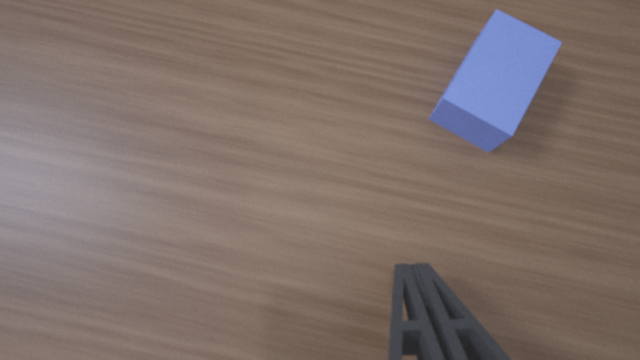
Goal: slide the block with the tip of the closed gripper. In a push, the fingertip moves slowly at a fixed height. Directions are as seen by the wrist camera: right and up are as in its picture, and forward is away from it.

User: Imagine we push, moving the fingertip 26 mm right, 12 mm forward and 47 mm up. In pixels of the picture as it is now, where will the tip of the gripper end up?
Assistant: [481, 118]

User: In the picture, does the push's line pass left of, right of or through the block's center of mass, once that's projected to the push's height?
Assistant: Through it

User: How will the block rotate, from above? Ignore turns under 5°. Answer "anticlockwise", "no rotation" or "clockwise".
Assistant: no rotation

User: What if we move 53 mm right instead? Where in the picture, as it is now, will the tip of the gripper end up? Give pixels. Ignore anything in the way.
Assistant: [587, 268]
